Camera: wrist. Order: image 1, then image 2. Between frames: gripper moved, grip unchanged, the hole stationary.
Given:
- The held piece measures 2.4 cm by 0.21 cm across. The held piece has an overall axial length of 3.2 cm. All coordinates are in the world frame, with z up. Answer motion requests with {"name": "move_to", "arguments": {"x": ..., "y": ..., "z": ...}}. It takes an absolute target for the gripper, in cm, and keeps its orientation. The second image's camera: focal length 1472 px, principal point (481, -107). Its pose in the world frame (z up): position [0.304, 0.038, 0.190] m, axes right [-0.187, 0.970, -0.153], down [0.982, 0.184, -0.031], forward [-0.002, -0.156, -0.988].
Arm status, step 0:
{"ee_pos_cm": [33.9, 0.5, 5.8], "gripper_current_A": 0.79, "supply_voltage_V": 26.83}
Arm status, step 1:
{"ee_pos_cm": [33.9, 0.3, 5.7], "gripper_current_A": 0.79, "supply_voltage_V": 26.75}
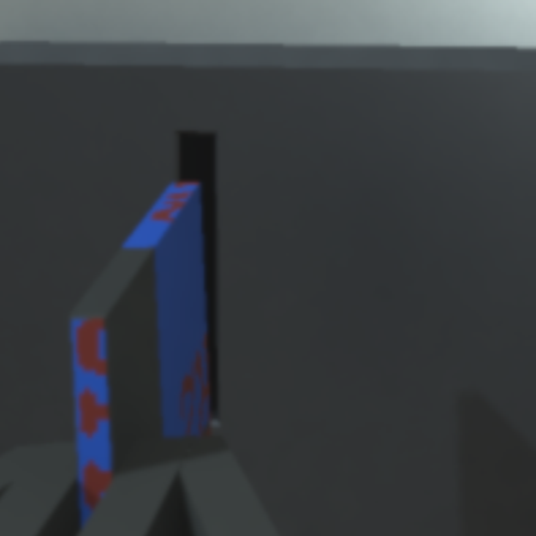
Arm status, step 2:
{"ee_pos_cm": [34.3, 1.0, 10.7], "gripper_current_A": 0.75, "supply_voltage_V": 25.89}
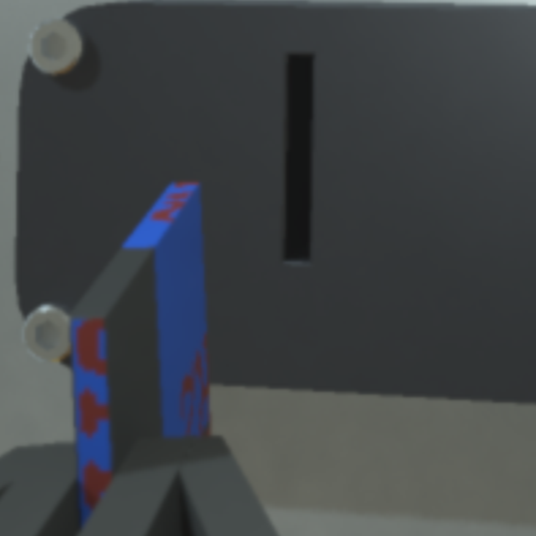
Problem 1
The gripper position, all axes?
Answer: [34.3, 1.0, 10.7]
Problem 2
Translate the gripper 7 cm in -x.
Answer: {"name": "move_to", "arguments": {"x": 27.3, "y": 1.0, "z": 10.7}}
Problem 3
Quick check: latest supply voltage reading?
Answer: 25.89 V
